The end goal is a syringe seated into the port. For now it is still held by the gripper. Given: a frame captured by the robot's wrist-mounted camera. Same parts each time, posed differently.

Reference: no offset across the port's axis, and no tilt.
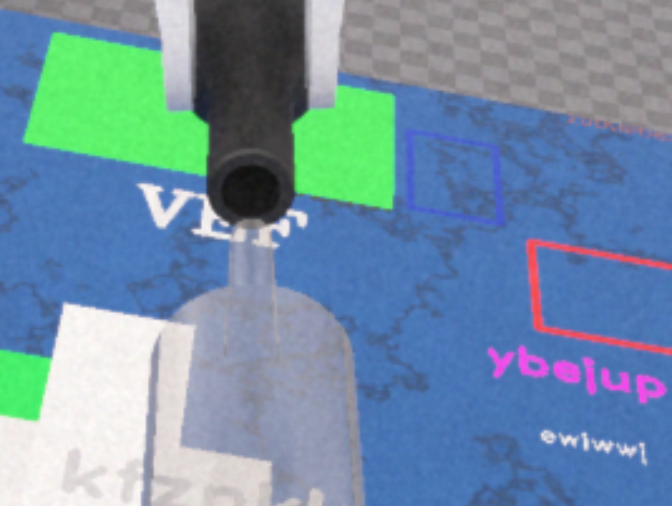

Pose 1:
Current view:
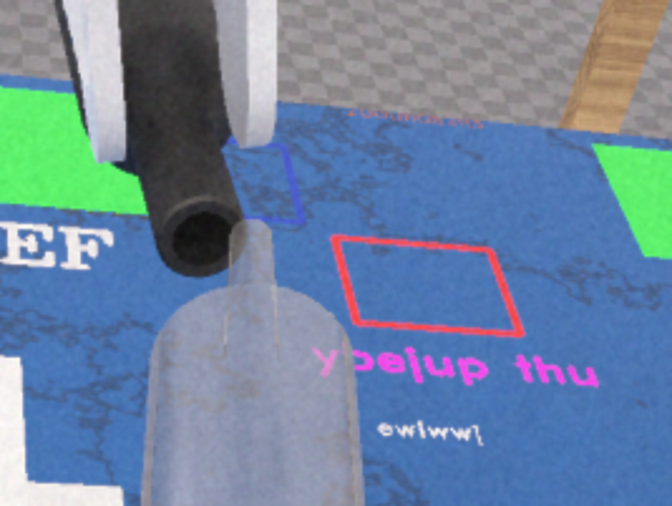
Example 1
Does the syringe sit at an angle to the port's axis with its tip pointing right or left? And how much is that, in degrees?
10° right

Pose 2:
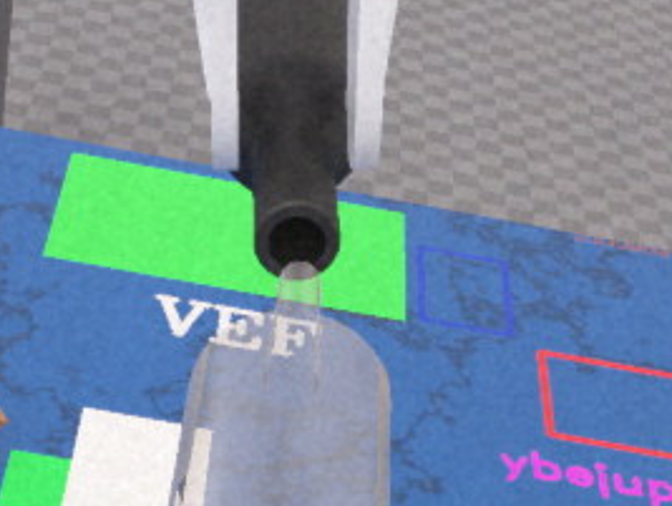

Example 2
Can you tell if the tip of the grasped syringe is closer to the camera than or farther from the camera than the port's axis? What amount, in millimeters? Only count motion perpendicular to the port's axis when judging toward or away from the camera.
0.2 mm closer

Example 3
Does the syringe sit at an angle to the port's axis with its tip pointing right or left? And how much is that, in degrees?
4° right

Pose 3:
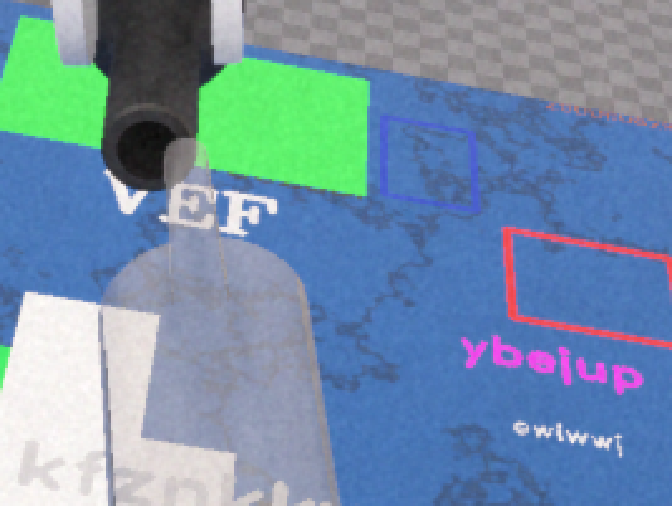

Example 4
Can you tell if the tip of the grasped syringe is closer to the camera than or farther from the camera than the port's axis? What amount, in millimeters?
0.3 mm closer

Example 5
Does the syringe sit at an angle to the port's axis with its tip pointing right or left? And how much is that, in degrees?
6° left

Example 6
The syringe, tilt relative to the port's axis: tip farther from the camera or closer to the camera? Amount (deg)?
8° closer

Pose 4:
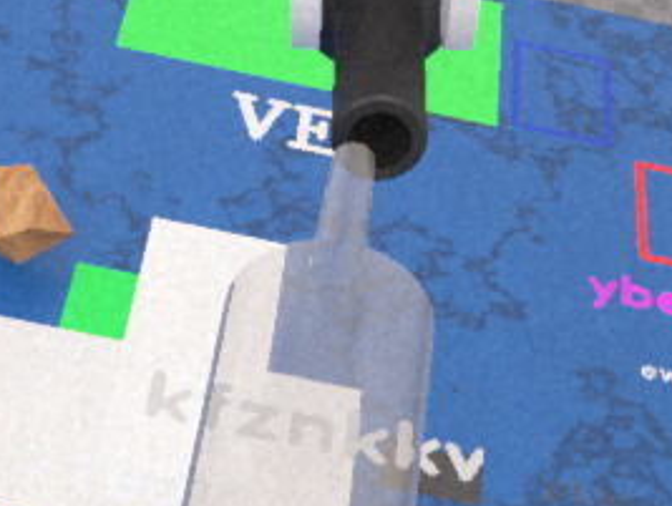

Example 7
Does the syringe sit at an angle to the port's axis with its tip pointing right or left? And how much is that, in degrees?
5° right

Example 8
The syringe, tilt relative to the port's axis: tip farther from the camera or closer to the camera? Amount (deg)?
5° closer

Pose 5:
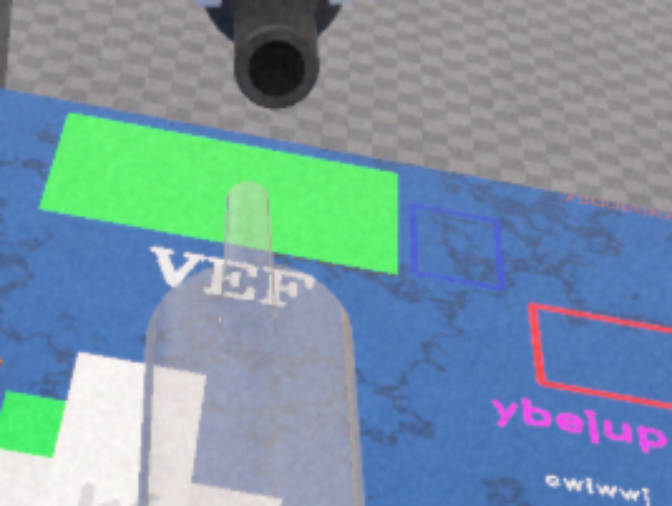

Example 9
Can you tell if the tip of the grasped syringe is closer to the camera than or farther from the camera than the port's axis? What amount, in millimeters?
2.9 mm farther

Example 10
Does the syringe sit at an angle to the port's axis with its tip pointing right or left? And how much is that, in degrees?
0°

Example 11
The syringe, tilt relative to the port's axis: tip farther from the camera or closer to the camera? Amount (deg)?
9° closer

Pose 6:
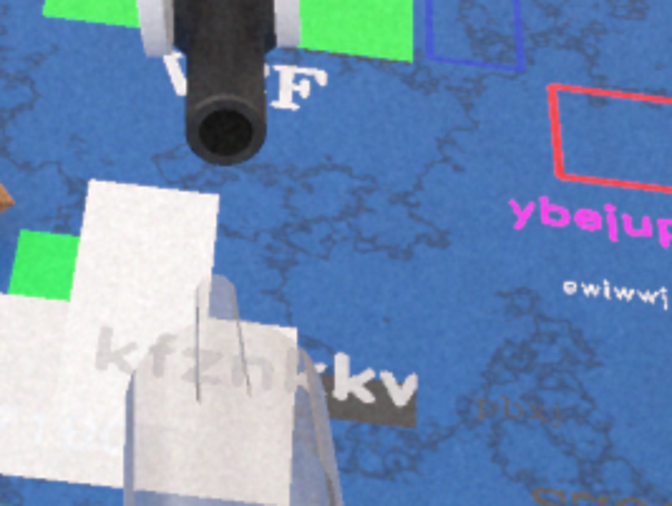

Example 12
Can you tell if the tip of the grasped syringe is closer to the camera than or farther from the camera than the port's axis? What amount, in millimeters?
0.3 mm closer

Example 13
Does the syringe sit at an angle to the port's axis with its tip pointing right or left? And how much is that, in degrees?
2° left

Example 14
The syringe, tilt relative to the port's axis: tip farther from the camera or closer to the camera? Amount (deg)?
12° farther

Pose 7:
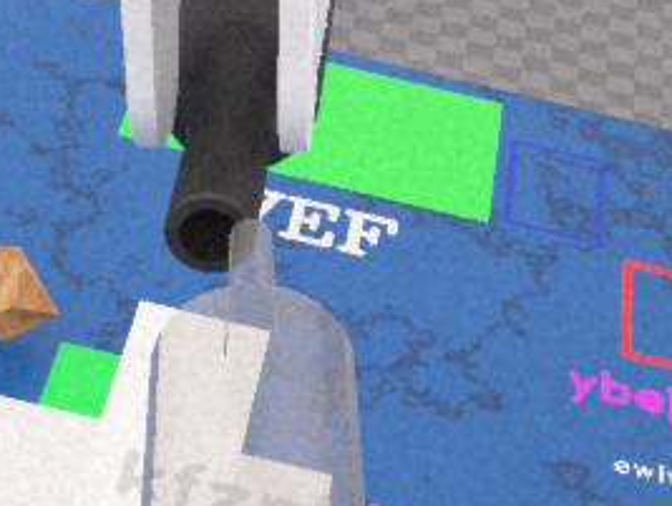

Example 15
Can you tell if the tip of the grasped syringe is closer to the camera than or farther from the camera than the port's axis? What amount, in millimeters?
1.6 mm closer

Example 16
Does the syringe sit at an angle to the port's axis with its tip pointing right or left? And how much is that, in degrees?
6° left

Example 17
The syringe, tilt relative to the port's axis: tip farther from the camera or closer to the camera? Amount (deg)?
2° farther
